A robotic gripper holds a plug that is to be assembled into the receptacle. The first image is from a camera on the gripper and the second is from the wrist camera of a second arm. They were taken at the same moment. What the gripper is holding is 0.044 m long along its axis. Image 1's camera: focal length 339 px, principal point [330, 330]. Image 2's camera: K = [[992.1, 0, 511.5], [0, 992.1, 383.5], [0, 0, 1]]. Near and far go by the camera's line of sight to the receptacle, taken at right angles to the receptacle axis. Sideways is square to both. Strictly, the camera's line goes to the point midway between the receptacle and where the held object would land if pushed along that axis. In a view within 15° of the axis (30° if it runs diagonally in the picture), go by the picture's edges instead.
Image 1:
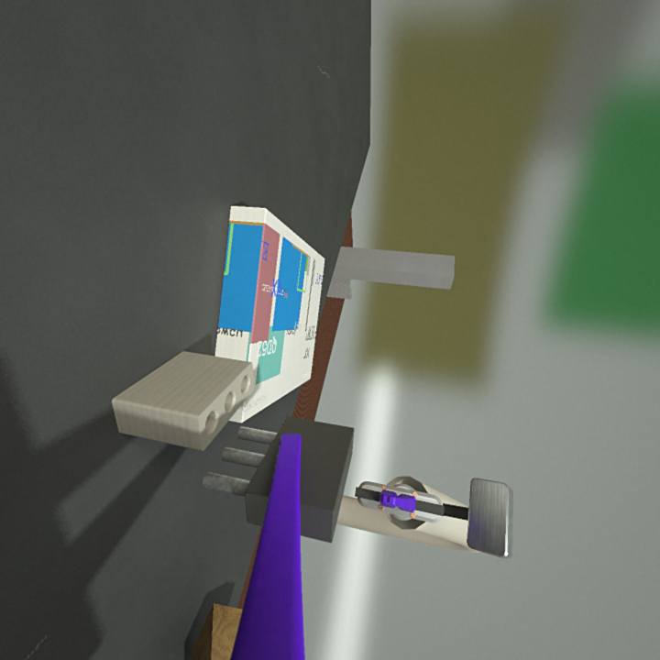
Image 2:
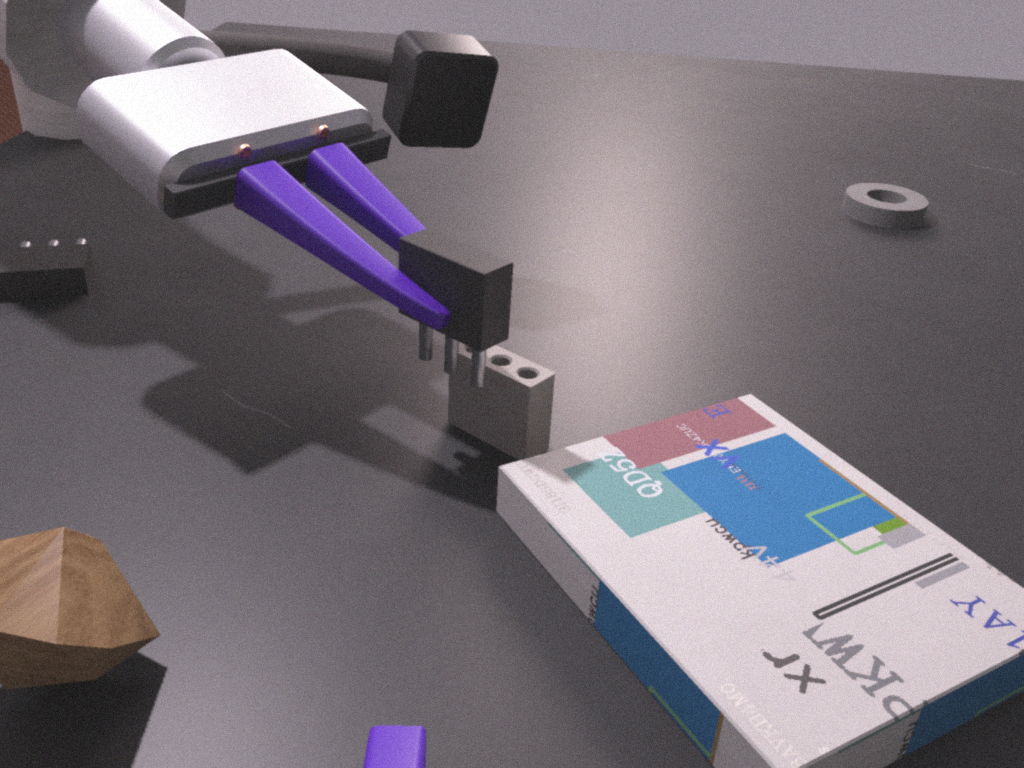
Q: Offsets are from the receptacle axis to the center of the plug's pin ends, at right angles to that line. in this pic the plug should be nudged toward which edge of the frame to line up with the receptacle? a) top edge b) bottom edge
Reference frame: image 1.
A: a
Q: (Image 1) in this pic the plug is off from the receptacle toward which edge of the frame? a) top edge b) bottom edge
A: b
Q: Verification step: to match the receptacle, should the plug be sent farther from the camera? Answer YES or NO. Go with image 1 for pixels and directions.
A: NO
